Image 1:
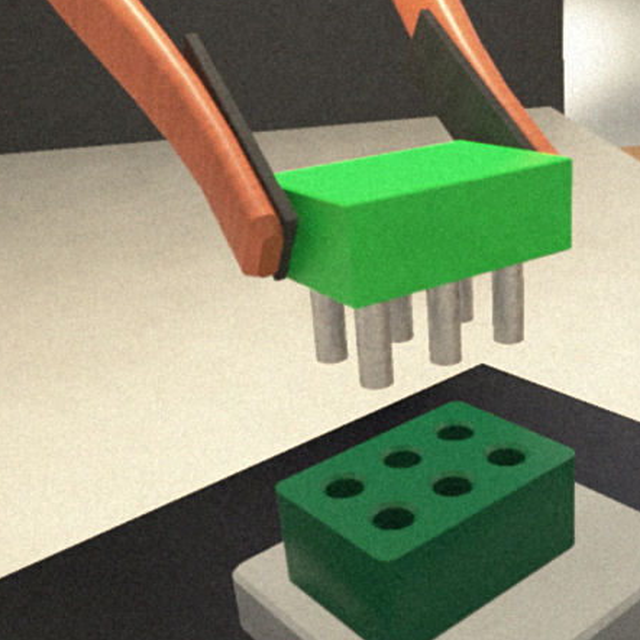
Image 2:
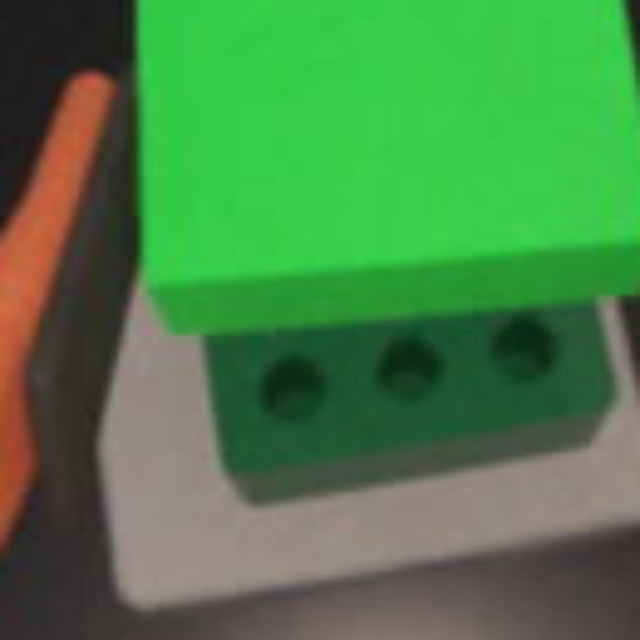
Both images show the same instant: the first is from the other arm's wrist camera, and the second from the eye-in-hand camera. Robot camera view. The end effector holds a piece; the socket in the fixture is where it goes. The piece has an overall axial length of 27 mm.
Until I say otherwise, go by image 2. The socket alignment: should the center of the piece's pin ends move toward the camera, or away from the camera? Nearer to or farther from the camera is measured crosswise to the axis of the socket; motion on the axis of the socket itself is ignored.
toward
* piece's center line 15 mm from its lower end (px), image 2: (392, 166)

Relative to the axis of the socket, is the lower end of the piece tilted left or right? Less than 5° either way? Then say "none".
none
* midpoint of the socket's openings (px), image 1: (426, 469)
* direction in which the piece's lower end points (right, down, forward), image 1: [0.06, 0.93, 0.35]

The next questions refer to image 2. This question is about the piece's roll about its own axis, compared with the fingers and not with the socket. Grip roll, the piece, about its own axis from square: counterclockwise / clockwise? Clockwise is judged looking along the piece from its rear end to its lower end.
counterclockwise
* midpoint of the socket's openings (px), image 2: (398, 310)
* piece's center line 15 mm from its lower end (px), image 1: (416, 251)

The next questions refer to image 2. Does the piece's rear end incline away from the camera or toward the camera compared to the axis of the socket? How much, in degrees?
0°
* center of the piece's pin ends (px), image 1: (421, 348)
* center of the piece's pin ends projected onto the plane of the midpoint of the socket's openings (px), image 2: (396, 304)
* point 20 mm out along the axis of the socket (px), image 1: (418, 354)
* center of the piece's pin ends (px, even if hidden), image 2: (396, 231)
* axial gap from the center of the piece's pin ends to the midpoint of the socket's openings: 21 mm

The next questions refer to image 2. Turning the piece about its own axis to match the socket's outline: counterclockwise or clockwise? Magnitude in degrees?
5° counterclockwise
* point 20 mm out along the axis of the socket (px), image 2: (399, 242)
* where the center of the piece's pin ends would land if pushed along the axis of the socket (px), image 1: (430, 470)
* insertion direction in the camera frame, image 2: [0.00, 0.43, 0.90]
